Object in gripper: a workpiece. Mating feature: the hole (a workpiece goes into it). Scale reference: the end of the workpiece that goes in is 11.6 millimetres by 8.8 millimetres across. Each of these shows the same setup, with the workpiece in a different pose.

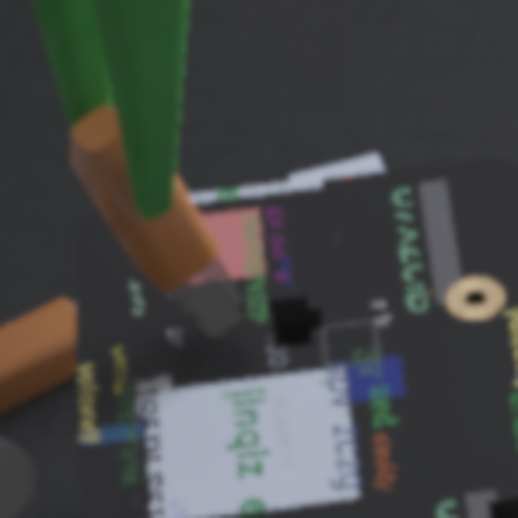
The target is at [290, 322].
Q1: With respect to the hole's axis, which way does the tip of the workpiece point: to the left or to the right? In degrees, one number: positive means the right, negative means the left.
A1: +14.5

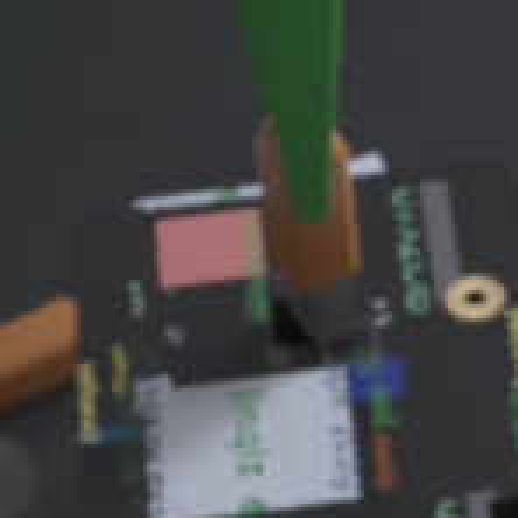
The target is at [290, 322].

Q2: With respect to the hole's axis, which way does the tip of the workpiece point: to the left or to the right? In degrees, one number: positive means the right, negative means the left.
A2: -2.1

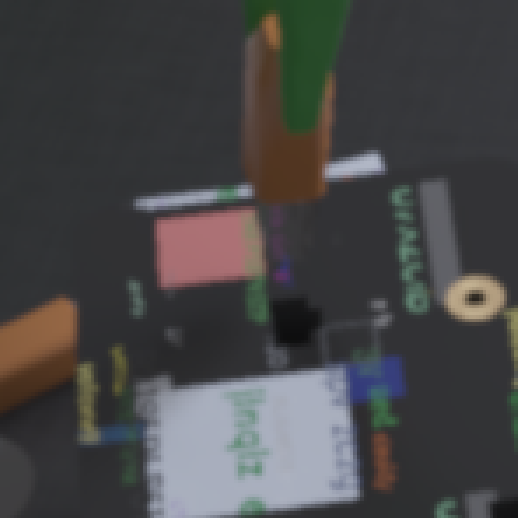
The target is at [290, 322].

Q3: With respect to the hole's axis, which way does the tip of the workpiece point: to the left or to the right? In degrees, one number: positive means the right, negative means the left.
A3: -9.5

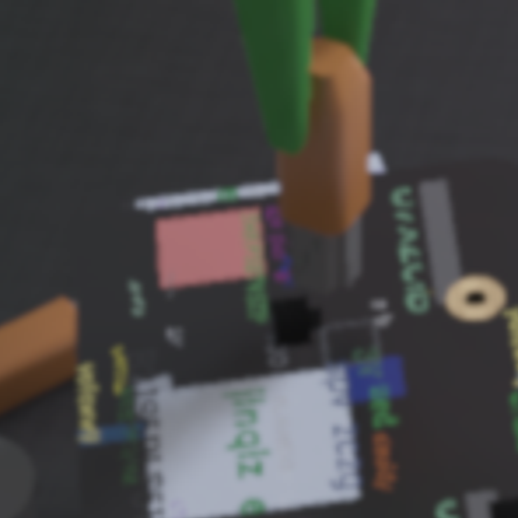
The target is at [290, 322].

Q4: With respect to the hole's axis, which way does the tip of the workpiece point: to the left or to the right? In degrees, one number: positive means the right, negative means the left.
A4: -5.8
